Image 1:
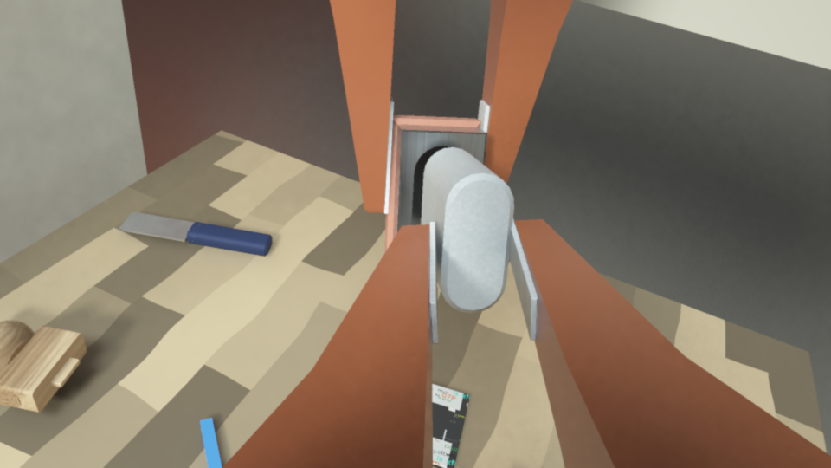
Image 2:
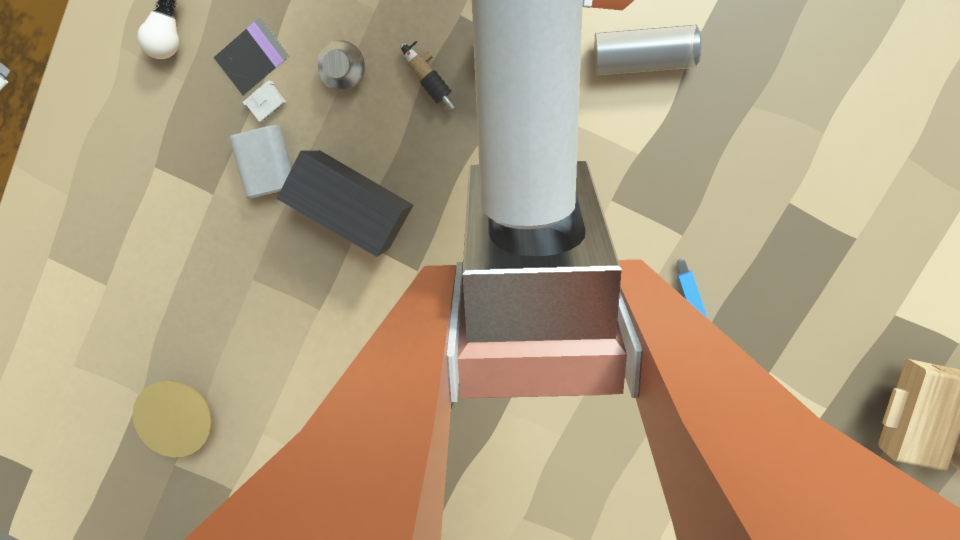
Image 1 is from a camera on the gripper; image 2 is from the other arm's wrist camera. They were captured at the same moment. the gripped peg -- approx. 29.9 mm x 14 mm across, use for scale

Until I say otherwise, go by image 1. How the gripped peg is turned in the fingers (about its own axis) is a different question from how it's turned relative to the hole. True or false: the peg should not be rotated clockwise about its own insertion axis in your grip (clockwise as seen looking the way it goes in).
True
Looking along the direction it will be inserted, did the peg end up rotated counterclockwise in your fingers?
No
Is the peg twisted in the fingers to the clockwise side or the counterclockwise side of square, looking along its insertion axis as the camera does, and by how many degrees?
the clockwise side, 6 degrees
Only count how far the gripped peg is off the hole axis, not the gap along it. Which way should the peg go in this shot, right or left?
It should go left.
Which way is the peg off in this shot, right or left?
It's off to the right.
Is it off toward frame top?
Yes
